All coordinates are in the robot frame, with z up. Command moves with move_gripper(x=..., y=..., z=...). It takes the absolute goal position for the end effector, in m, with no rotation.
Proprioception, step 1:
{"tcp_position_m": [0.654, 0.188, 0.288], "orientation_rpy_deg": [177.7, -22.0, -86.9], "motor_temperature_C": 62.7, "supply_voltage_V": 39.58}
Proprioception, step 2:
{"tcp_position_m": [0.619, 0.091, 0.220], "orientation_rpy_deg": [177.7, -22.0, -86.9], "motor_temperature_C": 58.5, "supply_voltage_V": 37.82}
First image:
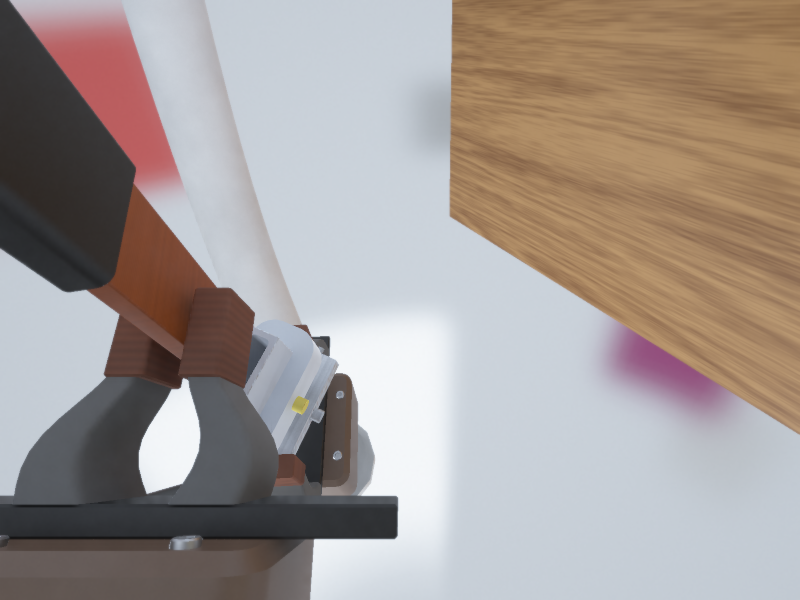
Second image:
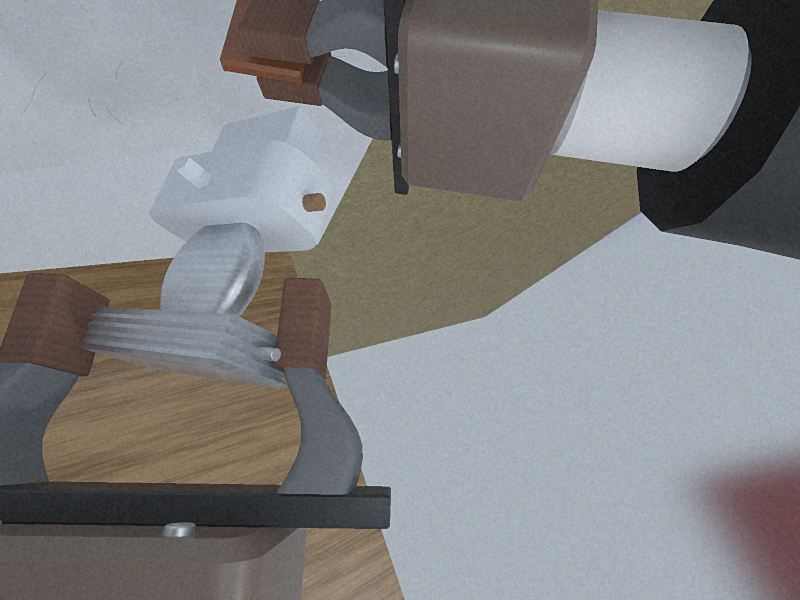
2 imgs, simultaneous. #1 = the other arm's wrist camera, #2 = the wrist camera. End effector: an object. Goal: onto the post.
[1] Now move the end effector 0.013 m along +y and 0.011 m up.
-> move_gripper(x=0.619, y=0.104, z=0.231)

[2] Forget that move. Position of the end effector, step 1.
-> [0.654, 0.188, 0.288]

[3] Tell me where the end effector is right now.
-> [0.619, 0.091, 0.220]
